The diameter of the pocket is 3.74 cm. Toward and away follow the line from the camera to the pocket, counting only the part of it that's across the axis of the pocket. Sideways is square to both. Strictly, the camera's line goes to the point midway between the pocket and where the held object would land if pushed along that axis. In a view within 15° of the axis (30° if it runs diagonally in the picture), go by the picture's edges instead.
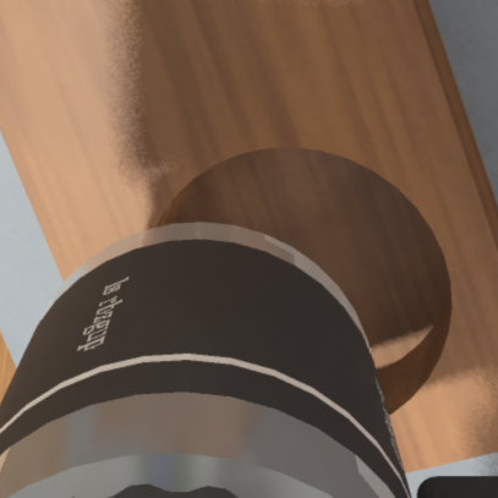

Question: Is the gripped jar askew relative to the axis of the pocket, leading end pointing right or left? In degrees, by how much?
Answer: 9° left
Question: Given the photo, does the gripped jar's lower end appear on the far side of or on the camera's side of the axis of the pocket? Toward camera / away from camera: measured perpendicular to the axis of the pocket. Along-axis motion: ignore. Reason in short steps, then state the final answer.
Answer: Leading end at (200, 381), pocket at (293, 297)
Gap along the axis ≈ 21.1 mm
Pushed straight in, it lands at (240, 304)
Its miss has a component of 28.6 px away from the camera
Scale that way ≈ 7.56 px/mm
Offset = 28.6 / 7.56 = 3.8 mm
Answer: Far side
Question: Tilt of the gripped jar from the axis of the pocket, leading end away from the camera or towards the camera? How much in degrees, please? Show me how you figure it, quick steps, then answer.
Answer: Leading end at (200, 381)
20 mm back along its center line: (193, 473)
If it were straight, that would be at (149, 482)
The difference has a component of 24.0 px towards the camera
At about 9.69 px/mm, that's 24.0 / 9.69 = 2.5 mm
Its tail end leans asin(2.5 / 20) = 7° that way, so its leading end points away from the camera
Answer: 7° away
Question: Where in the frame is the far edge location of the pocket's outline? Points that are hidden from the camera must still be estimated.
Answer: (235, 421)
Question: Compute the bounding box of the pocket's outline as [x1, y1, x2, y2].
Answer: [143, 148, 451, 437]
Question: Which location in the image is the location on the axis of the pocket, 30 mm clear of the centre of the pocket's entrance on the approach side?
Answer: (245, 415)
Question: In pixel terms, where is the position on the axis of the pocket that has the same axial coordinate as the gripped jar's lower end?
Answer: (262, 375)
